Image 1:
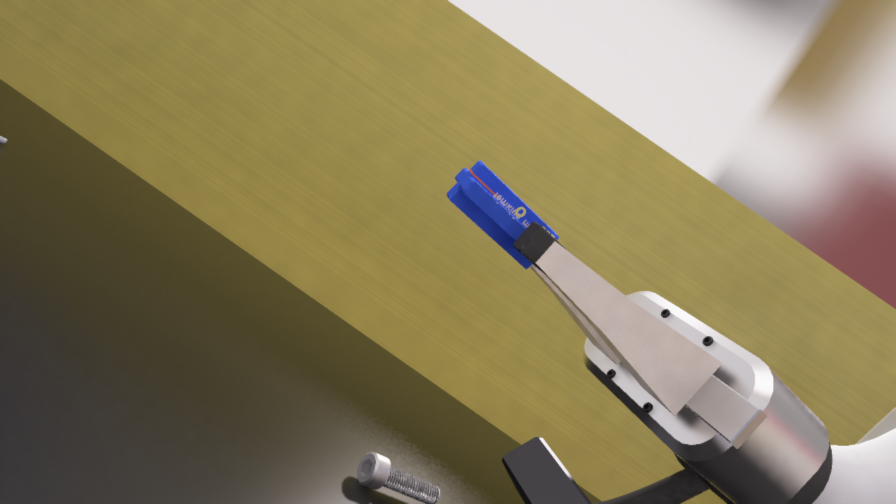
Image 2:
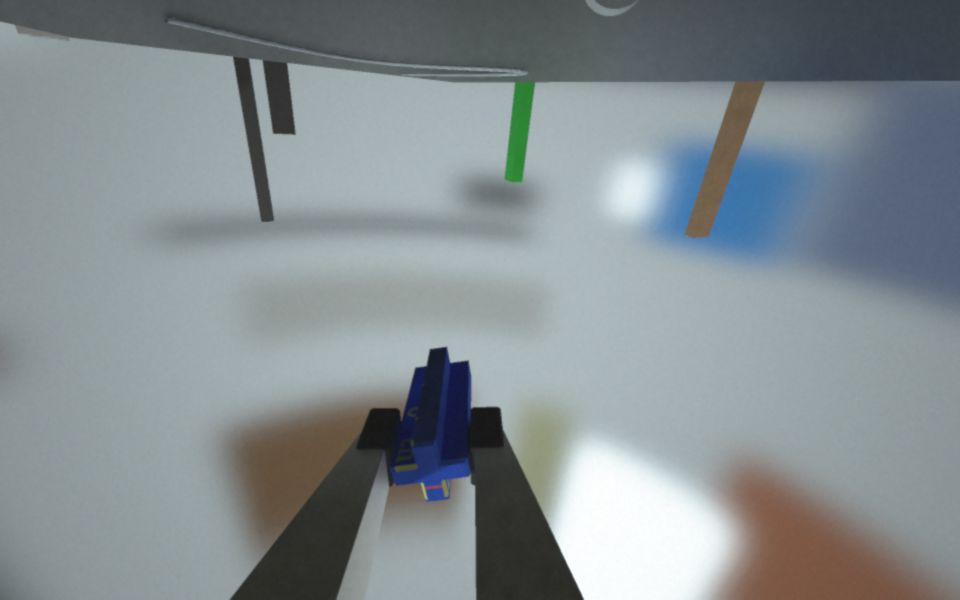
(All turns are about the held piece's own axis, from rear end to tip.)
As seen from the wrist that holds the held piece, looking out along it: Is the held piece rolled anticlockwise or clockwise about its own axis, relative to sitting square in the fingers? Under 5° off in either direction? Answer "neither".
Anticlockwise

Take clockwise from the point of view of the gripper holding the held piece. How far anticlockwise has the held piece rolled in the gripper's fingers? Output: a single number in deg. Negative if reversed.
8

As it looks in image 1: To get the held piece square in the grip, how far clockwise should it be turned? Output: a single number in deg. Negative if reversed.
-8
